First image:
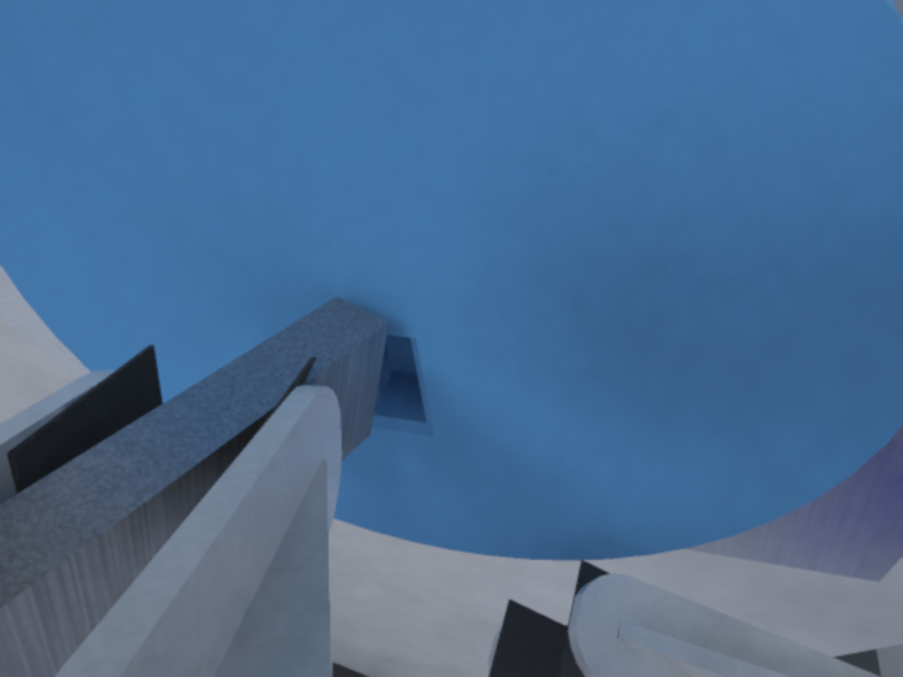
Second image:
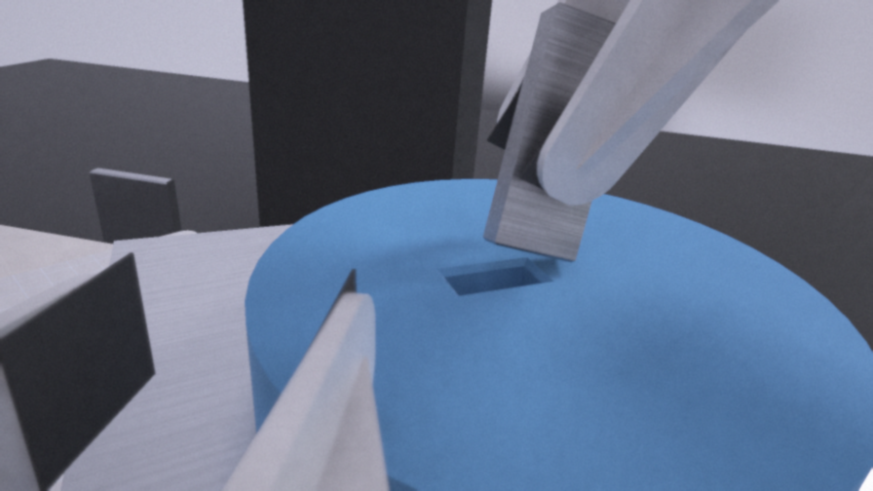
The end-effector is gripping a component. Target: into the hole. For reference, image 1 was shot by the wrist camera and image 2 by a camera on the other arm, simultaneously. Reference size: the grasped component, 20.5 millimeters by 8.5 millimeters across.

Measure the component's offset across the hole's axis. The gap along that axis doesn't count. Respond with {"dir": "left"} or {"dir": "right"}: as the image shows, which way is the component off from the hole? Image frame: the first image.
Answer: {"dir": "left"}

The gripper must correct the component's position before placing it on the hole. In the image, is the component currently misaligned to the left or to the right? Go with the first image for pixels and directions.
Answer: To the left

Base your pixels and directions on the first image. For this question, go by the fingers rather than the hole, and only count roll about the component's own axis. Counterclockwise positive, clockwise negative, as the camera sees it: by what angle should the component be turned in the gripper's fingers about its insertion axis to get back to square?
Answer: 11.0°

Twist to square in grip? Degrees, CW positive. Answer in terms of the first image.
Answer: -11.0°

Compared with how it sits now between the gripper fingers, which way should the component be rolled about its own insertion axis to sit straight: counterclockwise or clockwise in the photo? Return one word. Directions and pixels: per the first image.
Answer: counterclockwise

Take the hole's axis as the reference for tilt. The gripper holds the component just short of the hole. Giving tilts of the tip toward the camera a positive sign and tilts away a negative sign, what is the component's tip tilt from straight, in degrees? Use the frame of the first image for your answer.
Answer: -10.5°

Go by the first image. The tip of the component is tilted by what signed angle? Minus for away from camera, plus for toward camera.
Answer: -10.5°

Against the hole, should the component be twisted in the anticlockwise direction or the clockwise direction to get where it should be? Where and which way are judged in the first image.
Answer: anticlockwise

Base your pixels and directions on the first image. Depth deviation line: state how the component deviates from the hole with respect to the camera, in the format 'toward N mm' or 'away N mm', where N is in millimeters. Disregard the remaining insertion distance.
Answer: toward 7.7 mm

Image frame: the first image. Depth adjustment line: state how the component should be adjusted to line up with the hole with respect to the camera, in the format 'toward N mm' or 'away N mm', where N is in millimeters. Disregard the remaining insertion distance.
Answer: away 7.7 mm

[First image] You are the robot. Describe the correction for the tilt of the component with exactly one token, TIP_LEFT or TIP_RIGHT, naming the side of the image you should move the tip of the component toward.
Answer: TIP_LEFT
